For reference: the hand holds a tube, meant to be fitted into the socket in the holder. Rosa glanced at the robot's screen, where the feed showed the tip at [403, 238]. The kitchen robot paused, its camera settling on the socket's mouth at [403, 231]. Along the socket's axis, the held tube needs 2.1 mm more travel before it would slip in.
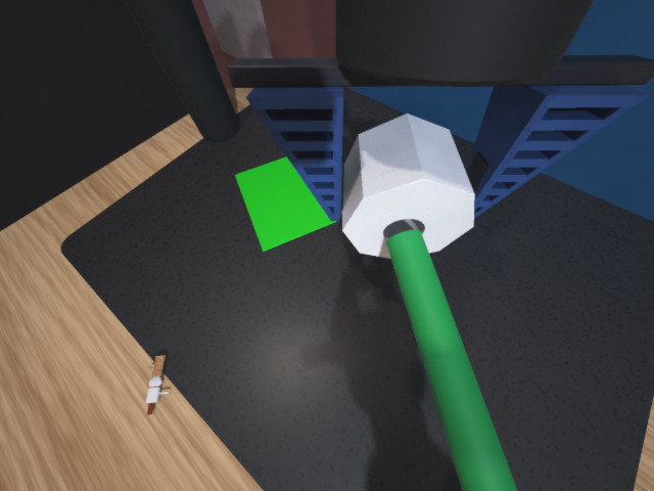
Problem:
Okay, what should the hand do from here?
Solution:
Tilt the tube's tail end 8° left and 12° closer to the camera, pivoting on its tip. Move the tube 2.5 mm closer to the camera. Then slide it straight in.

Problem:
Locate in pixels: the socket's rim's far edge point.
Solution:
[405, 242]

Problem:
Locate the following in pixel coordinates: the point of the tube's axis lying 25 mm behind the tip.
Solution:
[421, 290]

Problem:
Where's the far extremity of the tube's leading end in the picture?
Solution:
[404, 244]

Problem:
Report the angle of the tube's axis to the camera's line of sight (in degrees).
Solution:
70

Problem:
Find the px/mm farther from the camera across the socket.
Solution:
1.2

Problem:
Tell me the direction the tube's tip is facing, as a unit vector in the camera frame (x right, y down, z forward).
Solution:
[-0.19, -0.91, 0.37]

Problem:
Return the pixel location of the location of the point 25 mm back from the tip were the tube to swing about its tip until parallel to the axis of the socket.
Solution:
[412, 288]
